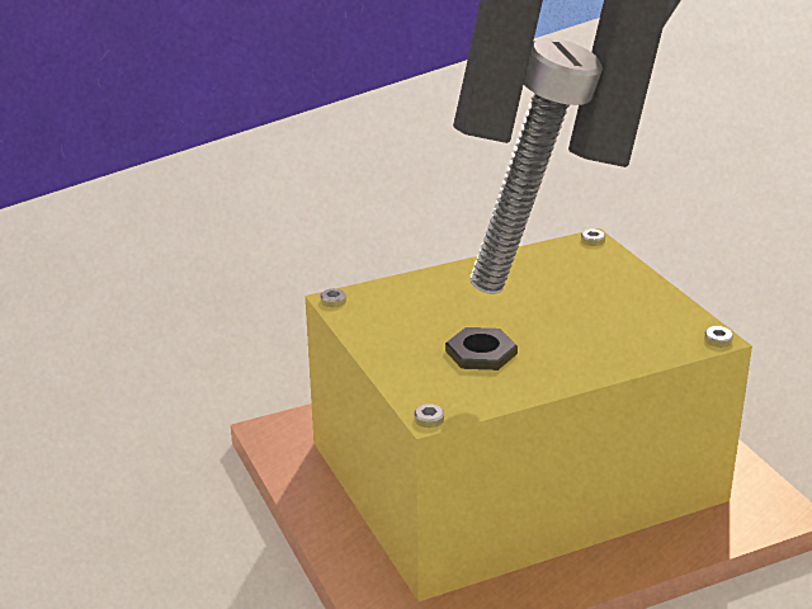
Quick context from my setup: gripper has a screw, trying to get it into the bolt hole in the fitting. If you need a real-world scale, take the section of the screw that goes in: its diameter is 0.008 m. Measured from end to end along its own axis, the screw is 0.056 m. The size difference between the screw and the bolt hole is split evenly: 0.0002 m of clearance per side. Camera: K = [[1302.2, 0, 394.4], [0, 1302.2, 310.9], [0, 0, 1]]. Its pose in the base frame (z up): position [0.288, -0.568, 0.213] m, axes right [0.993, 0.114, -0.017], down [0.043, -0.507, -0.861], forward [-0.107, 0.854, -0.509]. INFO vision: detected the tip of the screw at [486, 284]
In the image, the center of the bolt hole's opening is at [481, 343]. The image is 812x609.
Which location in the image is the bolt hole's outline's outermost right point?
[499, 343]
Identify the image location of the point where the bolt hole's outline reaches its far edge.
[481, 333]
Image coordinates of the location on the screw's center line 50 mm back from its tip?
[556, 82]
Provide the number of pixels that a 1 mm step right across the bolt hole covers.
4.4
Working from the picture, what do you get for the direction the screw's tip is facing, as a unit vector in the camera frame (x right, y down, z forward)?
[-0.24, 0.80, 0.56]
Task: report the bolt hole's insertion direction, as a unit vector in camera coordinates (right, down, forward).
[0.02, 0.86, 0.51]
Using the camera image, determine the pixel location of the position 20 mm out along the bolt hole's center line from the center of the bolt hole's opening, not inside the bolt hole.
[482, 266]
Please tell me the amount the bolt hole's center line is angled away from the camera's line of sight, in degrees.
58°
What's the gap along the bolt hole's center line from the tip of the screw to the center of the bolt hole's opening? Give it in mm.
17.1 mm
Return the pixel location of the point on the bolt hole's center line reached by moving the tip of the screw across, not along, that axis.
[482, 278]
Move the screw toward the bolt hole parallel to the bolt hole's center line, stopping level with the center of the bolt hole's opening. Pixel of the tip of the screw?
[485, 349]
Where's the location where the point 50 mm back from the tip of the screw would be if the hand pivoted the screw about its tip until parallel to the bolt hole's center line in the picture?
[491, 68]
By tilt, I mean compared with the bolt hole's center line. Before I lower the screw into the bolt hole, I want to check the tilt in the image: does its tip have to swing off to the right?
Yes
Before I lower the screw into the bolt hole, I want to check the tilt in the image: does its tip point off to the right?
No
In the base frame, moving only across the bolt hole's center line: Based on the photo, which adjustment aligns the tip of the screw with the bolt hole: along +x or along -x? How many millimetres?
-x, 1.0 mm
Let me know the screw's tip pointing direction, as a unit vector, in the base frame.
[-0.27, 0.04, -0.96]
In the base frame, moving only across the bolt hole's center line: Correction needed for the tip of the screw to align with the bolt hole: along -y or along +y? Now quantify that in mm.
+y, 2.8 mm
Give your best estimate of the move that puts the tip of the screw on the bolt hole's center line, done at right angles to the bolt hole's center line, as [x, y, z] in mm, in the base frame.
[-1.0, 2.8, 0.0]
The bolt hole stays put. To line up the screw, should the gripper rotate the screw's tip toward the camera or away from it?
Rotate the tip 3° toward the camera.
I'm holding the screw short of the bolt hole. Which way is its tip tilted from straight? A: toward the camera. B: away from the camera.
B
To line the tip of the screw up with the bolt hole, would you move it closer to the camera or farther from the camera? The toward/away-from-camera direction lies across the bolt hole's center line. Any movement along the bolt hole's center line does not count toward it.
Farther
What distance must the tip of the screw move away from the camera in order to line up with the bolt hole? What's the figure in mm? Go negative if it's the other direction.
2.9
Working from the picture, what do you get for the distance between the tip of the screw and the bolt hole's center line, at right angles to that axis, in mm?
3.0 mm
